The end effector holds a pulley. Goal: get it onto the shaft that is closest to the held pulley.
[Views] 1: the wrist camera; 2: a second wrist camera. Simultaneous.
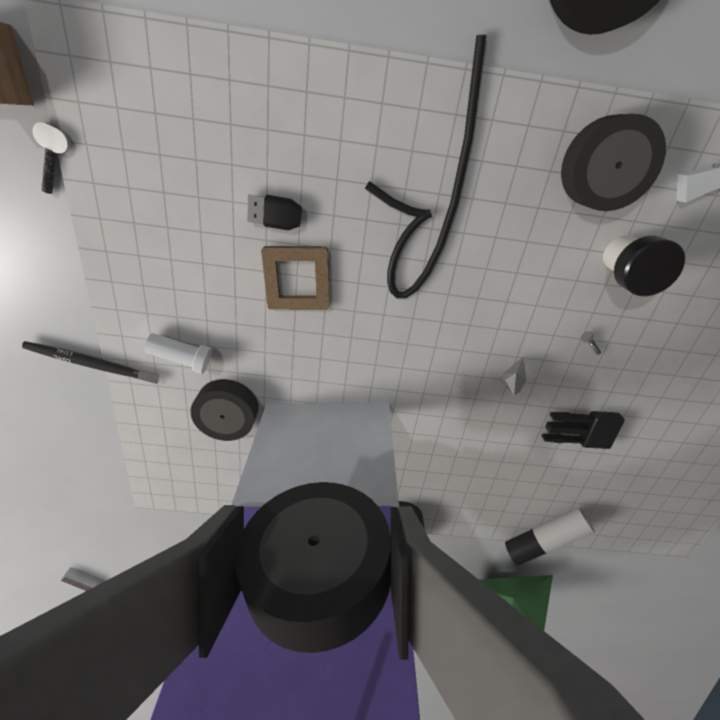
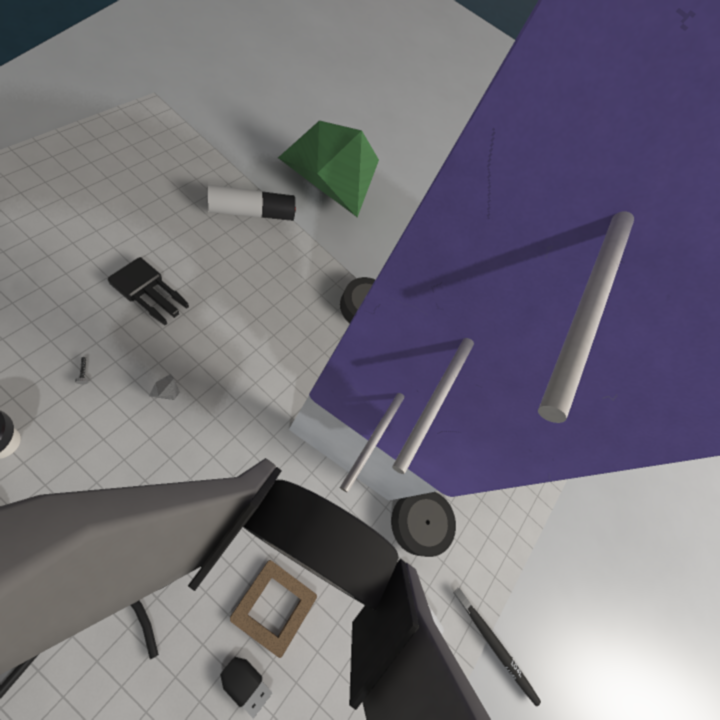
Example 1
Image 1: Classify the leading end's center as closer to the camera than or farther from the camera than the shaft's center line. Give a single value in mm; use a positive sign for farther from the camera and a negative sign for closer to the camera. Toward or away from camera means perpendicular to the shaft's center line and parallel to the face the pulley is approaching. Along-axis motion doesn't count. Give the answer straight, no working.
-5

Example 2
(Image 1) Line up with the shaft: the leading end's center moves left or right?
Right

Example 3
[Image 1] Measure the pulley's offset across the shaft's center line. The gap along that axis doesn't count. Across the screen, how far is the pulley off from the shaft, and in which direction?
2 mm to the left

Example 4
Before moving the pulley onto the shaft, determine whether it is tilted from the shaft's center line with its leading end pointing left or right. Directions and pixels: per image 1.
Right

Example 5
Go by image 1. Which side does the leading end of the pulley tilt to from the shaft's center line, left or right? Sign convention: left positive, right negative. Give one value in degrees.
-2
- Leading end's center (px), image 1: (319, 573)
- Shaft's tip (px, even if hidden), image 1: (326, 574)
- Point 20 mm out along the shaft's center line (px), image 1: (322, 534)
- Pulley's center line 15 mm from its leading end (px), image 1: (313, 541)
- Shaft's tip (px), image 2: (343, 489)
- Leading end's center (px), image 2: (334, 517)
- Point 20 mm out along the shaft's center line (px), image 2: (308, 548)
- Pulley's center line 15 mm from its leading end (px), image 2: (307, 567)
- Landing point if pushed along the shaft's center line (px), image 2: (350, 490)
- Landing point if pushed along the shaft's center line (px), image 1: (321, 591)
